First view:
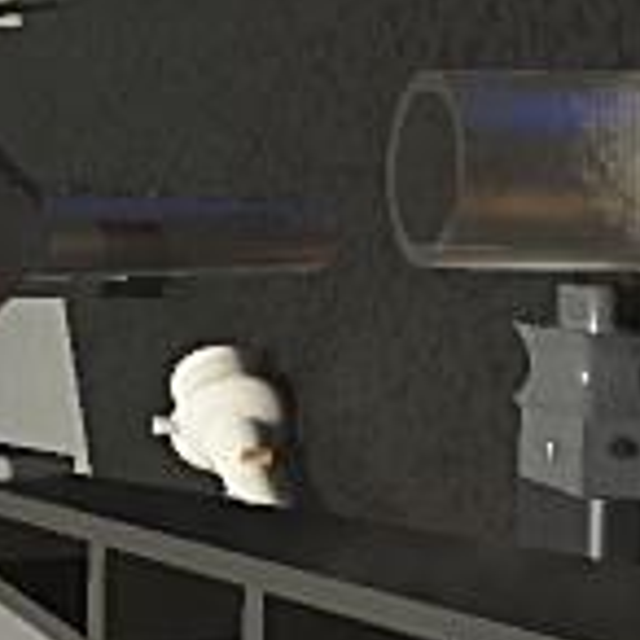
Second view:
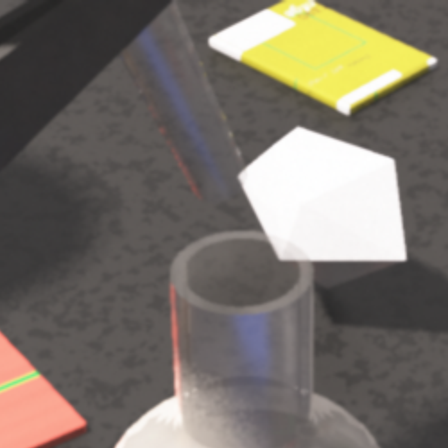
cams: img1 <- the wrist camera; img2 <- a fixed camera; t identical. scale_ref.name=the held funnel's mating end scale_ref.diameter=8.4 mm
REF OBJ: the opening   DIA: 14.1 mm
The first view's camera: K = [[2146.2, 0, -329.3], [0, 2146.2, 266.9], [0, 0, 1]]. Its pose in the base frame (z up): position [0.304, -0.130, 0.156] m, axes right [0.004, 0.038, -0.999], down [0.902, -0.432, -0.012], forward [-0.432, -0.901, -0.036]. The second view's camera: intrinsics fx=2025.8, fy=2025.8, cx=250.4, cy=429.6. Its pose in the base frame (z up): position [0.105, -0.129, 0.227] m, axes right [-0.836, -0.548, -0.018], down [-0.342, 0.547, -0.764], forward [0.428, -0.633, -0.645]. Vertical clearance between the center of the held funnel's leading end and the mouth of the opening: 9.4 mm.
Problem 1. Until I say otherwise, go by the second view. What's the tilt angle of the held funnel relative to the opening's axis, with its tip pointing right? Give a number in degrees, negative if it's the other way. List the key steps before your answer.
Tip at x=221, y=182
20 mm back along its center line: x=161, y=59
If it were straight, that would be at x=216, y=32
The difference has a component of 55.6 px left
At about 8.9 px/mm, that's 55.6 / 8.9 = 6.2 mm
Its tail end leans asin(6.2 / 20) = 18° that way, so its tip points right
Answer: 18
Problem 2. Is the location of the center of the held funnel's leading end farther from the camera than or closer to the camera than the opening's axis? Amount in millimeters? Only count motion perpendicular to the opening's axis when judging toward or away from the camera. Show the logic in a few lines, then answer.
The second view: tip at x=221, y=182, opening at x=241, y=271
The first view: tip at x=313, y=232, opening at x=424, y=168
Let g be the gap along the axis, d the offset away from the second view's camera, and s the offset to the right in the second view
s ≈ -2.1 mm
In the second view it looks 10.7 mm out along the axis: 0.81 g + 0.58 d = 10.7
In the first view it looks 5.6 mm across the axis (down is positive): 0.89 d - 0.45 s = 5.6
Solving: g = 9.5 mm, d = 5.2 mm
Answer: farther, 5.2 mm
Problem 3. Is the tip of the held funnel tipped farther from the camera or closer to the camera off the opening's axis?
farther
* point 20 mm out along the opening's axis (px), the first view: x=196, y=165
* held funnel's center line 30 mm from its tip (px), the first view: x=17, y=229
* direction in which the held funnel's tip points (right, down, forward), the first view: [0.92, 0.00, 0.39]
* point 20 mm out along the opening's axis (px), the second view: x=238, y=128
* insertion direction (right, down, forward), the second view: [0.02, 0.76, 0.65]
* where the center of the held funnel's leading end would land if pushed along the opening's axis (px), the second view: x=223, y=247
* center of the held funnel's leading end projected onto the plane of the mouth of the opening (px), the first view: x=419, y=233
